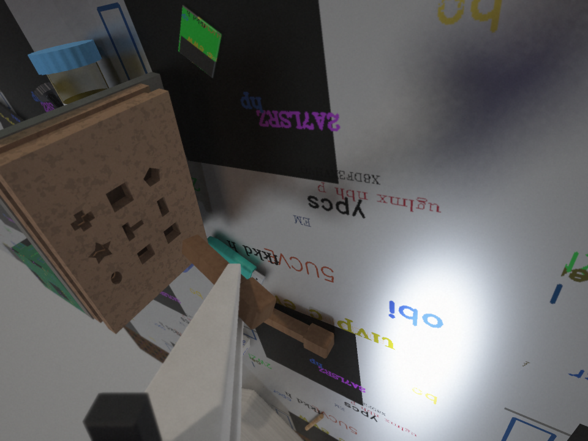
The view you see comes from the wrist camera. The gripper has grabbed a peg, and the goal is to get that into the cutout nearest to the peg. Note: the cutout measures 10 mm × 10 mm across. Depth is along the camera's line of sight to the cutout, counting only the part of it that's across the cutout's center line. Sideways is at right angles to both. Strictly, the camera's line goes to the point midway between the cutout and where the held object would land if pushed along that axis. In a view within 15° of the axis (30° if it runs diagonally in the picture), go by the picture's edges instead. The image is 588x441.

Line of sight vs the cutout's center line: 50 degrees
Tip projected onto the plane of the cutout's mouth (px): (170, 234)
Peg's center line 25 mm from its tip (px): (218, 270)
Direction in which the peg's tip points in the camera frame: [-0.73, -0.54, 0.42]
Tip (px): (189, 243)
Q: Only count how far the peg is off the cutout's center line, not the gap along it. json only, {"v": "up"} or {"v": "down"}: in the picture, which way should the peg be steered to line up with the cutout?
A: {"v": "up"}
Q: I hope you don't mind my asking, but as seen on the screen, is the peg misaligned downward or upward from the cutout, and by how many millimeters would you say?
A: Downward, 1 mm
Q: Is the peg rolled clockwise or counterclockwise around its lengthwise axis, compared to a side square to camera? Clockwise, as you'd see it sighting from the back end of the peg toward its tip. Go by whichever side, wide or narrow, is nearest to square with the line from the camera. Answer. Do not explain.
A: Clockwise
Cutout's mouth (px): (172, 232)
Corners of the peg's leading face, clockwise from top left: (182, 240), (197, 234), (196, 246), (181, 253)
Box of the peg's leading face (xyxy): [181, 234, 197, 253]
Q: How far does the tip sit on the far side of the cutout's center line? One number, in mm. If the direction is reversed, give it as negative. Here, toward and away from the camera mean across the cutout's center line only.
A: -1
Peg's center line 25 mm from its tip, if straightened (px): (224, 261)
